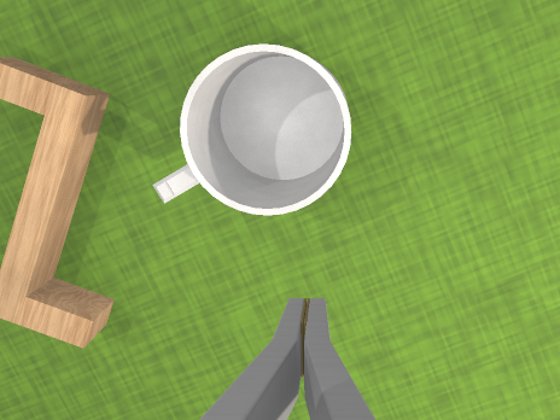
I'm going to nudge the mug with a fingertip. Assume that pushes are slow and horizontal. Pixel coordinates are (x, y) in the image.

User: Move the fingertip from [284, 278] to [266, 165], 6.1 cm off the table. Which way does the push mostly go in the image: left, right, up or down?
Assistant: up

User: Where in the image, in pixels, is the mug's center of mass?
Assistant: [268, 128]

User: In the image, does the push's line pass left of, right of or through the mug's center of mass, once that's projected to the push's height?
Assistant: Through it

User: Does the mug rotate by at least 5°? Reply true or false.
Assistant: false
